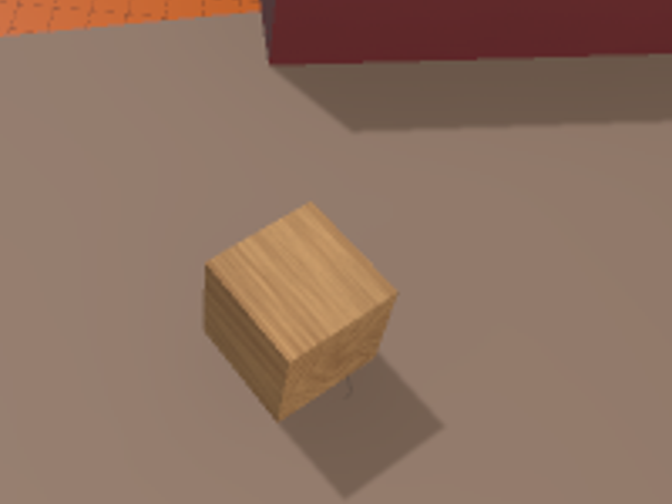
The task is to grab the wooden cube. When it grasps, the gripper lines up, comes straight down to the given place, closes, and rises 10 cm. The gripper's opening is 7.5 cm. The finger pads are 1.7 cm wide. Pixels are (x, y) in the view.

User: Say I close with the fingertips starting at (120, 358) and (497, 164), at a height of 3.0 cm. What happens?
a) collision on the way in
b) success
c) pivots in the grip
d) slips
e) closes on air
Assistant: e
